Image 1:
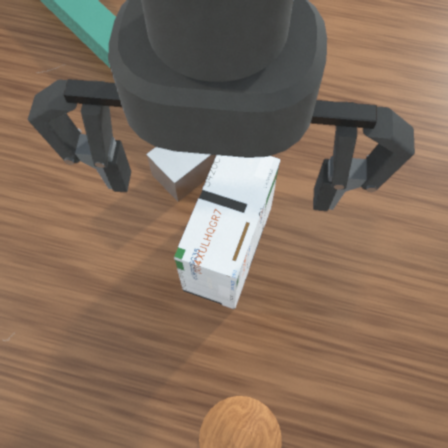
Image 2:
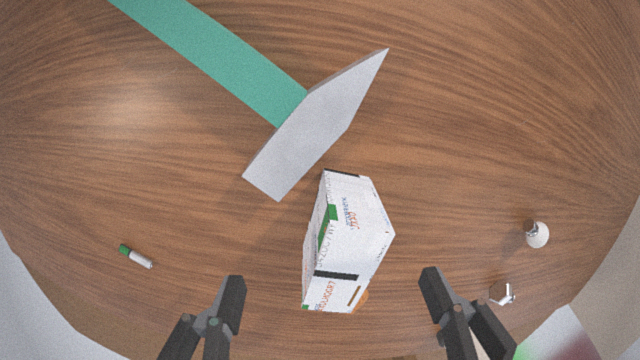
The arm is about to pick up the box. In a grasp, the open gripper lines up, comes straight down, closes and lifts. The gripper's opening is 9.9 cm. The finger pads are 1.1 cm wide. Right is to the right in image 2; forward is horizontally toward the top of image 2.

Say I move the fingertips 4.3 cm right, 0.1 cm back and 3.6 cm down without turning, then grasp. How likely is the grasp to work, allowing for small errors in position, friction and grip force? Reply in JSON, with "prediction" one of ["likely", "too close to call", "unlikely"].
{"prediction": "unlikely"}

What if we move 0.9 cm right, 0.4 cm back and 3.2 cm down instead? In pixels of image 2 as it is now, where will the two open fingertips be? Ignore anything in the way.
(269, 250) and (415, 244)

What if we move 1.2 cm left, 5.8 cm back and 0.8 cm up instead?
(245, 338) and (385, 335)

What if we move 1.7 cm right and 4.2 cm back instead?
(284, 321) and (425, 309)

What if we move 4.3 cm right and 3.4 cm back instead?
(323, 315) and (459, 296)

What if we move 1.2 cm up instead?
(241, 300) and (426, 291)

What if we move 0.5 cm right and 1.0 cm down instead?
(257, 269) and (422, 262)

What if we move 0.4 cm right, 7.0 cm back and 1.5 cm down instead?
(271, 321) and (394, 315)

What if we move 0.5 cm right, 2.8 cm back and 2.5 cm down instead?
(266, 280) and (405, 274)
